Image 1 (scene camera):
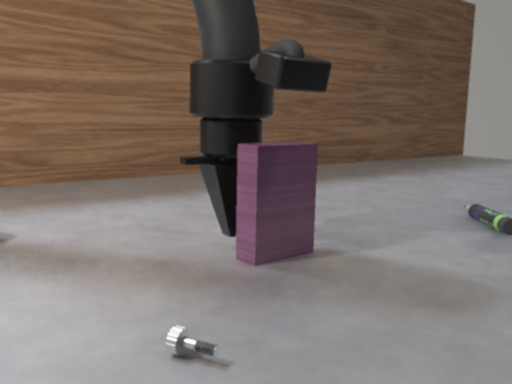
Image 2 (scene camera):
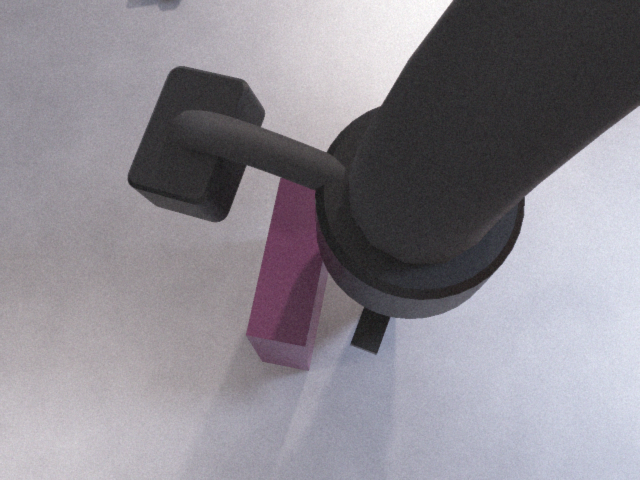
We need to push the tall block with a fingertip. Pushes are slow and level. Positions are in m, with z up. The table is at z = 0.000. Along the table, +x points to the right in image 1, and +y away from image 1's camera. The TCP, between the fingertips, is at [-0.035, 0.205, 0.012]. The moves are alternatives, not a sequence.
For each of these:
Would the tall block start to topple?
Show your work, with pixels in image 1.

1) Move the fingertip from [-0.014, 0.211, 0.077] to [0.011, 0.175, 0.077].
Center of mass: [277, 200]
Path: [255, 163] to [284, 169]
The push is 0.077 m up, and the edge of the base is 0.013 m past the center of mass.
Tipping takes table friction over about 0.2, and most tables have more.
Answer: Yes

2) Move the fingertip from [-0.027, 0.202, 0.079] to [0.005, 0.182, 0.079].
Center of mass: [277, 200]
Path: [239, 162] to [277, 166]
The push is 0.079 m up, and the edge of the base is 0.014 m past the center of mass.
Tipping takes table friction over about 0.2, and most tables have more.
Answer: Yes
